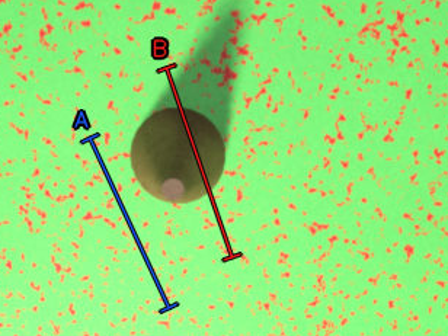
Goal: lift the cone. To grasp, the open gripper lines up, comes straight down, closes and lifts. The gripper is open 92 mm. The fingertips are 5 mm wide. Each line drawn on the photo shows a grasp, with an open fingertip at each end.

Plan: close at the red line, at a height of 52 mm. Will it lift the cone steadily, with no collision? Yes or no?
No
